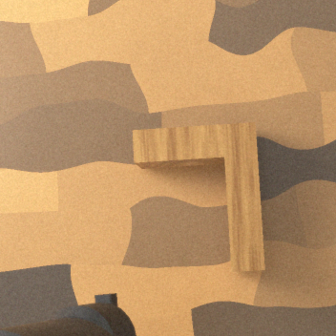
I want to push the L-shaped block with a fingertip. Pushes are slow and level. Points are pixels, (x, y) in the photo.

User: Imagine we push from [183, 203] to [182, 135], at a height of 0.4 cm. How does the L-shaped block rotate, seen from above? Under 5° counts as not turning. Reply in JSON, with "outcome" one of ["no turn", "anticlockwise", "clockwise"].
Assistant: {"outcome": "clockwise"}
